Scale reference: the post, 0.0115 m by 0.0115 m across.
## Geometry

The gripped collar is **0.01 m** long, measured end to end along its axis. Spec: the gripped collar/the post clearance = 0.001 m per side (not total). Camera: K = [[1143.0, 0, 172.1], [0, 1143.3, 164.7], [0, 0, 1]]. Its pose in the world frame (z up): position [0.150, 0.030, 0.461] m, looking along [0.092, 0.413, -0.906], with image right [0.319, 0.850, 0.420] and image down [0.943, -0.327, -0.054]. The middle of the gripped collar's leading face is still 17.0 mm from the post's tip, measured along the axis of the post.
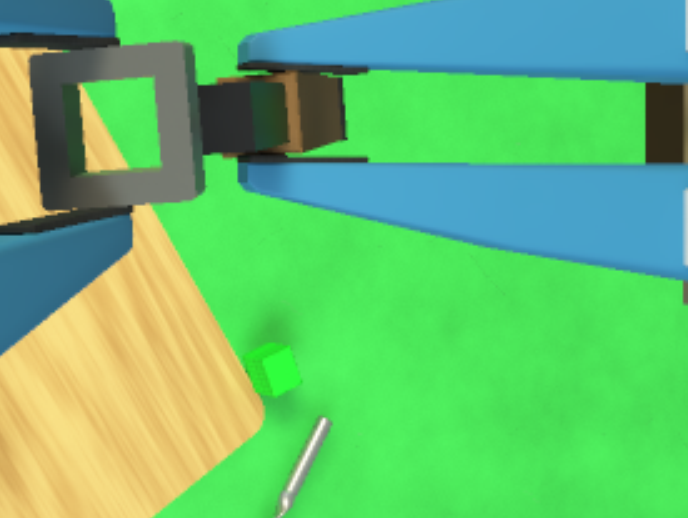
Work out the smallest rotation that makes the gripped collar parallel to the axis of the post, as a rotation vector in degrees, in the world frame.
[4, -2, -1]
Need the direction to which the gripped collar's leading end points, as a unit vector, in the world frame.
[0.07, 0.58, -0.81]
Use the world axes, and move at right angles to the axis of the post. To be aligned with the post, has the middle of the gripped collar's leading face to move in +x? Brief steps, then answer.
Move right ≈ 10.6 mm, along [0.30, 0.71, 0.63]
Move down in the image ≈ -0.6 mm, along [0.95, -0.30, -0.11]
x: 10.6 × 0.3 + -0.6 × 0.95 = 2.6 mm
Answer: yes
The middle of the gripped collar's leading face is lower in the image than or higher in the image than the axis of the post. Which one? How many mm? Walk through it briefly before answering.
Leading end at (126, 124), post at (218, 118)
Gap along the axis ≈ 17.0 mm
Pushed straight on, it lands at (155, 121)
Its miss has a component of 3.3 px down in the image
Scale that way ≈ 6.06 px/mm
Offset = 3.3 / 6.06 = 0.5 mm
Answer: lower, 0.5 mm
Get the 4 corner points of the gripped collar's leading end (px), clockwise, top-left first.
(46, 55), (193, 41), (206, 193), (60, 204)
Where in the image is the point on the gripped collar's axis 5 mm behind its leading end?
(118, 125)
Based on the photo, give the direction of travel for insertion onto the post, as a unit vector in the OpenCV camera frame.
[0.25, -0.06, 0.97]
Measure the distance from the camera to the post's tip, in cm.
18.8 cm
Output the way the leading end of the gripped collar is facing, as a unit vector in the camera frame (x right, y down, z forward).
[0.18, -0.08, 0.98]
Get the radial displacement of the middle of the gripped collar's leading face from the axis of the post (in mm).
10.6 mm
